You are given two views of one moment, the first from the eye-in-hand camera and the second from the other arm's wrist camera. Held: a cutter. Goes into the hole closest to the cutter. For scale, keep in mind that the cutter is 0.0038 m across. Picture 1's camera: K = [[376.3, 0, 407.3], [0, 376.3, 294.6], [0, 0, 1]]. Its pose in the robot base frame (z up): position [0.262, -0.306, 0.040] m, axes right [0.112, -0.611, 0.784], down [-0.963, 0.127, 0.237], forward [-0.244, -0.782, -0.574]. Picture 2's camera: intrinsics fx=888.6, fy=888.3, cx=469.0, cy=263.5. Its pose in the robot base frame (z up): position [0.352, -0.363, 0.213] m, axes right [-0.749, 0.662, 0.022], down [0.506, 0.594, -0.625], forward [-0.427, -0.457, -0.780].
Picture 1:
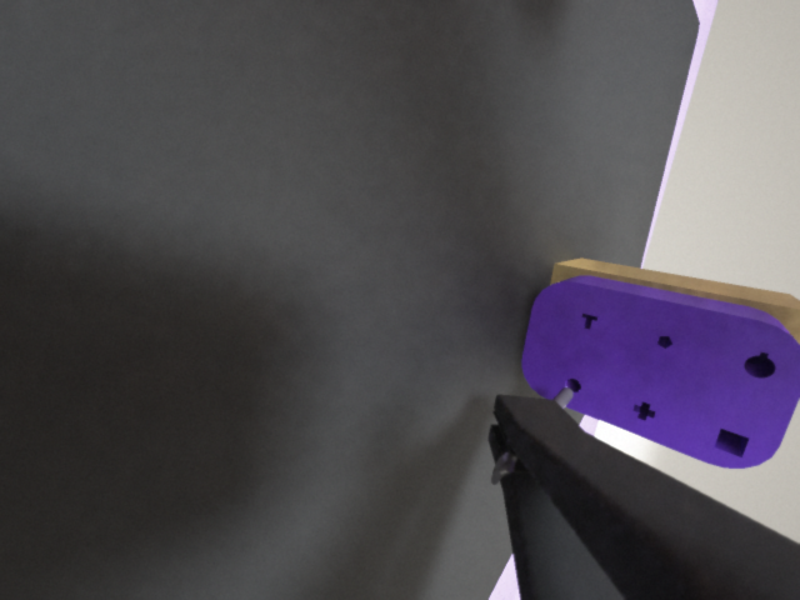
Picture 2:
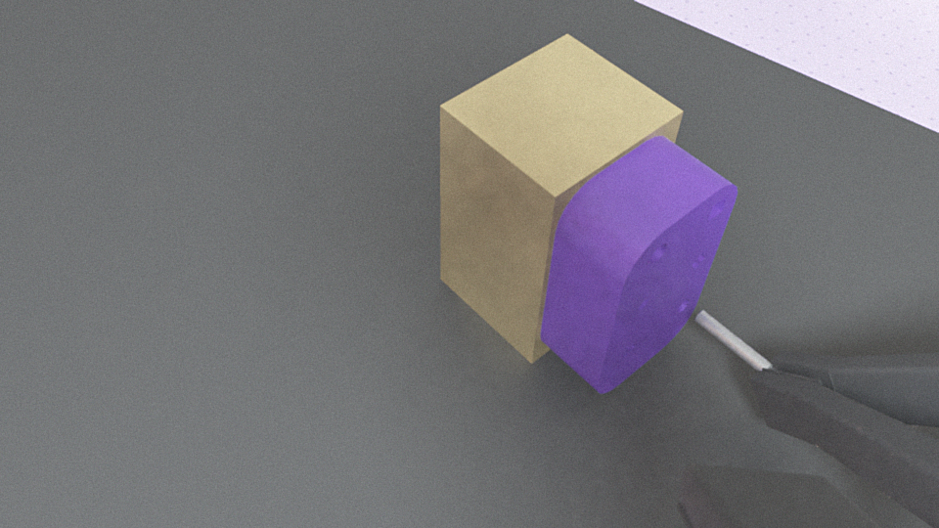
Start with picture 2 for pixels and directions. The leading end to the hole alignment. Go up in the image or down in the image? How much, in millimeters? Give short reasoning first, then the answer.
Leading end at (698, 315), hole at (683, 306)
Gap along the axis ≈ 4.5 mm
Pushed straight in, it lands at (685, 304)
Its miss has a component of 2.7 px up in the image
Scale that way ≈ 3.7 px/mm
Offset = 2.7 / 3.7 = 0.7 mm
Answer: Down, 0.7 mm
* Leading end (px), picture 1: (567, 393)
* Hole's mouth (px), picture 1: (573, 385)
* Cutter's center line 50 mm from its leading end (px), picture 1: (499, 473)
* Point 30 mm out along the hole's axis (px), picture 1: (541, 422)
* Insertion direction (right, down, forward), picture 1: [0.61, -0.13, 0.78]
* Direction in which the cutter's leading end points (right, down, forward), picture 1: [0.61, -0.13, 0.78]
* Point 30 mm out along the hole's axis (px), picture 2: (773, 378)
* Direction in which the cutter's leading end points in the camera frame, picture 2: [-0.66, -0.59, 0.46]
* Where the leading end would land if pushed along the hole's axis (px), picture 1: (571, 388)
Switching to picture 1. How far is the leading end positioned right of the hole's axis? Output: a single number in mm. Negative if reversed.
-0.5
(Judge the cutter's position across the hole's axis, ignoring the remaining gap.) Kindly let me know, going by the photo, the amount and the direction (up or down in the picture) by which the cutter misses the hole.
Down, 1.1 mm
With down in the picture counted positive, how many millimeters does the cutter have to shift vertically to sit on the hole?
-1.1 mm
